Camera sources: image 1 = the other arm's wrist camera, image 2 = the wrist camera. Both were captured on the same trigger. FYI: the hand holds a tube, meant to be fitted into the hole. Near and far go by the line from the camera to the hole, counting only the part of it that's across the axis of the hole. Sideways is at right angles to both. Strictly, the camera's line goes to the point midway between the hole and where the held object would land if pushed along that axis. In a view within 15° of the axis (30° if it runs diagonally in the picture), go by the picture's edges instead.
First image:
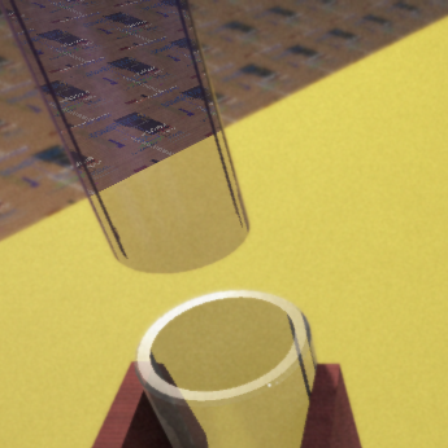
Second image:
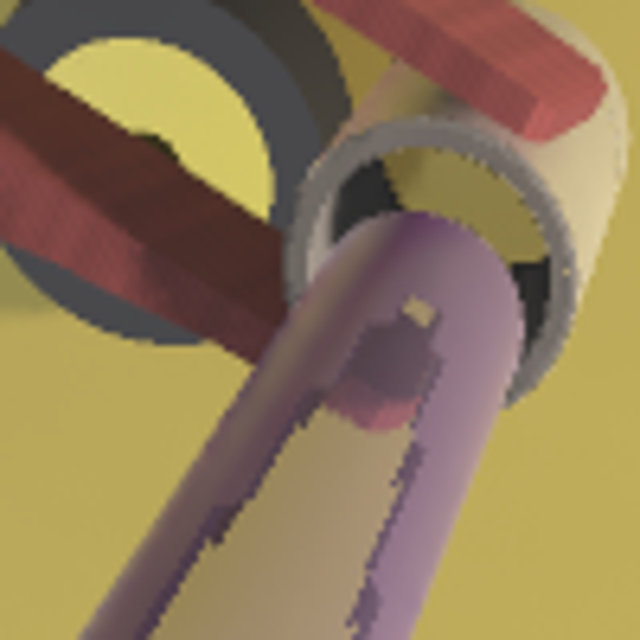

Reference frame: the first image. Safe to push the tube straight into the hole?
Yes. It's lined up and straight, so guide it straight in.
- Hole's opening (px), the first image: (223, 340)
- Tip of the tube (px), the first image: (182, 233)
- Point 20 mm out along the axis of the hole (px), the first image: (149, 133)
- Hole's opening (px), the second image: (429, 276)
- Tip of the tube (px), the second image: (417, 322)
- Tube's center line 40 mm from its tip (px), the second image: (296, 557)
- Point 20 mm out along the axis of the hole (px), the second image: (380, 369)
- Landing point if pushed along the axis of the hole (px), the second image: (442, 272)
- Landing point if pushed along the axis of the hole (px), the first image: (219, 337)
